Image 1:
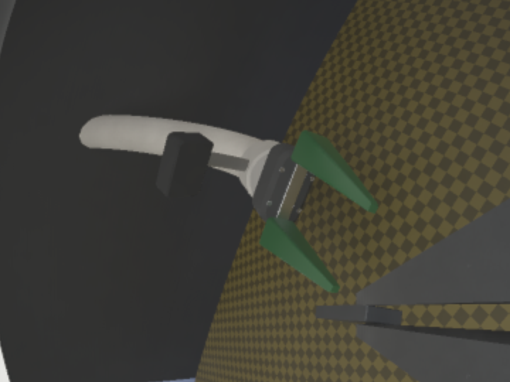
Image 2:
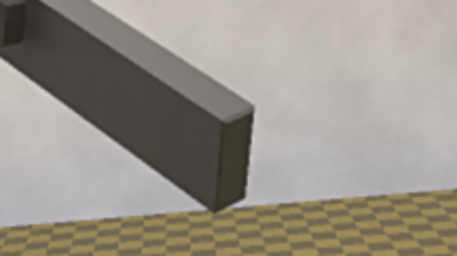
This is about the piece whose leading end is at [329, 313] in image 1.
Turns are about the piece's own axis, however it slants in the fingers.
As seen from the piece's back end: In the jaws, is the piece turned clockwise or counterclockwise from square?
Clockwise
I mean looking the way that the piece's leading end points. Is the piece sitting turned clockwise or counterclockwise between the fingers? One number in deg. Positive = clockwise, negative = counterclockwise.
9
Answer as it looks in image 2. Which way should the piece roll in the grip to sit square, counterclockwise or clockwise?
Clockwise
